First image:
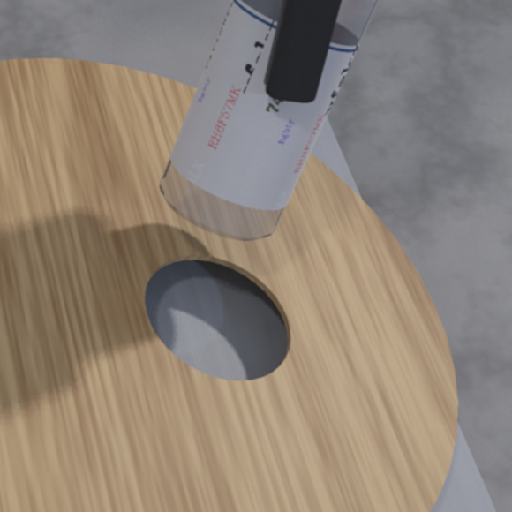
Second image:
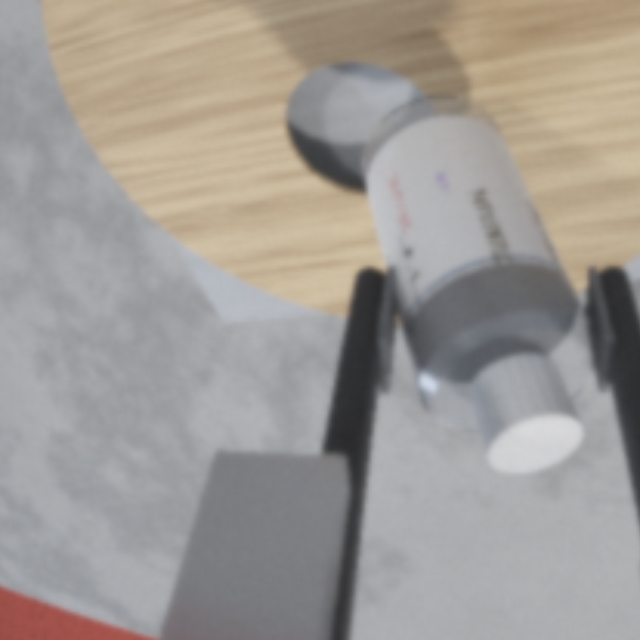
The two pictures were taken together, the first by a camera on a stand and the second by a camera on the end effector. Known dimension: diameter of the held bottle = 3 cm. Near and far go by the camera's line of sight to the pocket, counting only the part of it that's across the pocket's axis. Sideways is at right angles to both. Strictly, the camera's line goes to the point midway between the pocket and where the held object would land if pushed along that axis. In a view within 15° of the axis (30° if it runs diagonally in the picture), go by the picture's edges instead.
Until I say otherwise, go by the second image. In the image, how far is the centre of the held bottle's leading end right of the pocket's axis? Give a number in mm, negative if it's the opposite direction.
+16

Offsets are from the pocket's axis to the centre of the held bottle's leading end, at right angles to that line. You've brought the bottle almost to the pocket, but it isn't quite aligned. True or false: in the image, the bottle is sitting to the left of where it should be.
False

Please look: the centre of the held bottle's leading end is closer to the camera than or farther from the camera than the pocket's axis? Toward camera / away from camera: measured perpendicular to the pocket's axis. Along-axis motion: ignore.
Closer

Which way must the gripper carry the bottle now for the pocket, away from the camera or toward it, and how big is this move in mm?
Away from the camera, 12 mm.

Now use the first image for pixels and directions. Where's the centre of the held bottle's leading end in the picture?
(214, 213)

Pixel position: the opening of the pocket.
(218, 315)

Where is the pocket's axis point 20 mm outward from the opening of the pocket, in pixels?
(251, 263)

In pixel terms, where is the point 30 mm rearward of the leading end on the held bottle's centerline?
(262, 100)

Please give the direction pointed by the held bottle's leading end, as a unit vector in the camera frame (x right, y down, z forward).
[-0.35, 0.84, 0.42]

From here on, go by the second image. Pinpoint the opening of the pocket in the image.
(362, 132)

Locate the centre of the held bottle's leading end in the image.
(431, 150)

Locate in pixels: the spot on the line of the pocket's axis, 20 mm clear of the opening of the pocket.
(341, 185)

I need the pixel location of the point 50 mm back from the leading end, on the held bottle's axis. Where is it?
(492, 324)

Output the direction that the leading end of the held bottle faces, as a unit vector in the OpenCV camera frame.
[-0.23, -0.63, 0.74]

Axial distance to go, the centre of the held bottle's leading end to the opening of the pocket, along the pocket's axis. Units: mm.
14 mm

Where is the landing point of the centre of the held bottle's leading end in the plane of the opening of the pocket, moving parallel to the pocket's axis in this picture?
(441, 112)

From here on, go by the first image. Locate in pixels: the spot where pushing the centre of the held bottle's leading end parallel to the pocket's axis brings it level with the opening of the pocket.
(192, 251)
